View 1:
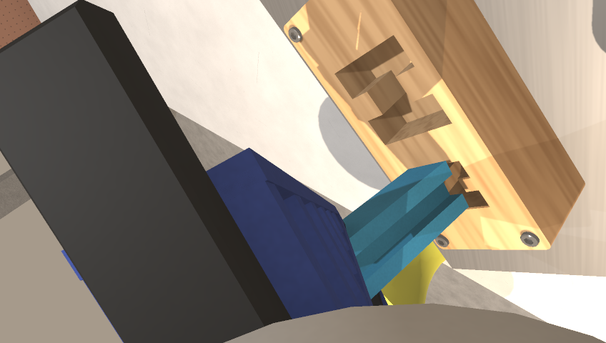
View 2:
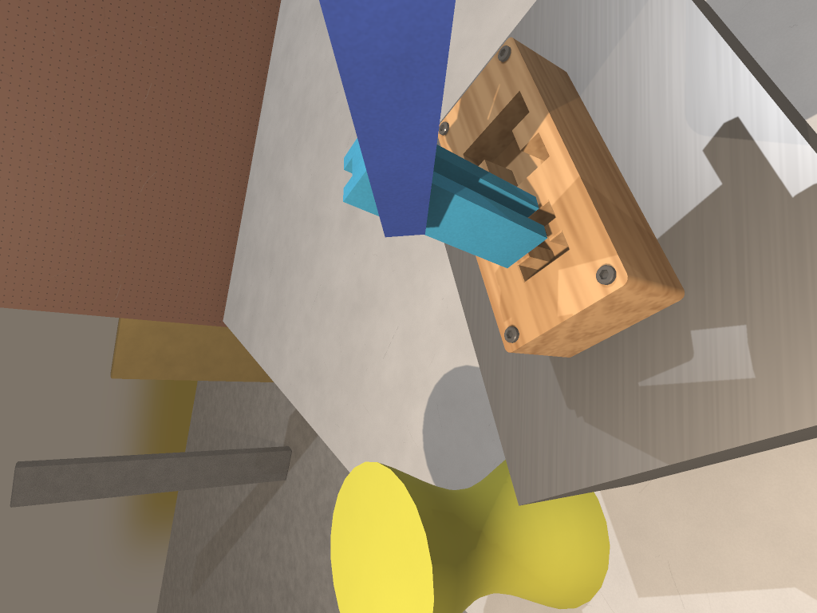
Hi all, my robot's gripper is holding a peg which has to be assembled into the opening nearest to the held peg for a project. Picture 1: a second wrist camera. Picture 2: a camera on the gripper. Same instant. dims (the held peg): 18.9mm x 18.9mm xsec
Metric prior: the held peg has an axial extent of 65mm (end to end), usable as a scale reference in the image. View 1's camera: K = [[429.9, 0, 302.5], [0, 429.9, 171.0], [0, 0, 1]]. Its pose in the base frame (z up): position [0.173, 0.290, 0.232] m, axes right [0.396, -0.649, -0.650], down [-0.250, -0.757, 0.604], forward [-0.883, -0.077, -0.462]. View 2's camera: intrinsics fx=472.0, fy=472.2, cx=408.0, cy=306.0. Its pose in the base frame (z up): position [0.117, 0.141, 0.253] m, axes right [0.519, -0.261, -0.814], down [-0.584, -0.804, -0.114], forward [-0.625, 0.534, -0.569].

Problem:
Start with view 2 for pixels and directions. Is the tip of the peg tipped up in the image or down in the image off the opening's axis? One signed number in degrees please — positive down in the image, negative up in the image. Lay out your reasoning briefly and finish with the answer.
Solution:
Tip at (521, 233)
50 mm back along its center line: (403, 178)
If it were straight, that would be at (406, 198)
The difference has a component of 19.3 px up in the image
At about 3.45 px/mm, that's 19.3 / 3.45 = 5.6 mm
Its tail end leans asin(5.6 / 50) = 6° that way, so its tip points down in the image
Final answer: +6
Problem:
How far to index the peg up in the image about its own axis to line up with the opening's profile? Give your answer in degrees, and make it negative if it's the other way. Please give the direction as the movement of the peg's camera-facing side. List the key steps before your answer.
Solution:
Across its tip, its midline runs from (503, 247) to (541, 216)
Matched to the opening, that would run from (503, 248) to (541, 216)
So it's rolled about 1° down in the image
Final answer: +1
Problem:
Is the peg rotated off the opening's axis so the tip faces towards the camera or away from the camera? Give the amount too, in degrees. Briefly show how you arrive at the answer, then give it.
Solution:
If it were straight, the peg would be seen about 44° from end-on
It's seen about 51° from end-on
Its tail end leans 51 - 44 = 7° away from the camera, so its tip points towards the camera
Final answer: towards, 7°
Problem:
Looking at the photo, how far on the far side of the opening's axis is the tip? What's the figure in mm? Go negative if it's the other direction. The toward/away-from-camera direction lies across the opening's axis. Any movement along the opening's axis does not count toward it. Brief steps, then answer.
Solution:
View 2: tip at (521, 233), opening at (535, 241)
View 1: tip at (437, 187), opening at (451, 187)
Let g be the gap along the axis, d the offset away from view 2's camera, and s the offset downward in view 2
s ≈ -1.5 mm
In view 2 it looks 5.7 mm out along the axis: 0.67 g + 0.74 d = 5.7
In view 1 it looks -4.1 mm across the axis (right is positive): -0.98 d + 0.2 s = -4.1
Solving: g = 4.2 mm, d = 3.9 mm
Final answer: +3.9
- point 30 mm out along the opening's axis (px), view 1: (408, 241)
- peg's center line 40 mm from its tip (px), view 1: (367, 246)
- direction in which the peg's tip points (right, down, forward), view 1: [0.73, -0.47, 0.49]
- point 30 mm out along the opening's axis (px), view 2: (473, 223)
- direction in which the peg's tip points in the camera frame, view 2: [0.83, 0.25, 0.50]
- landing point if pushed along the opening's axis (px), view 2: (529, 235)
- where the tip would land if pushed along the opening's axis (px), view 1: (442, 180)
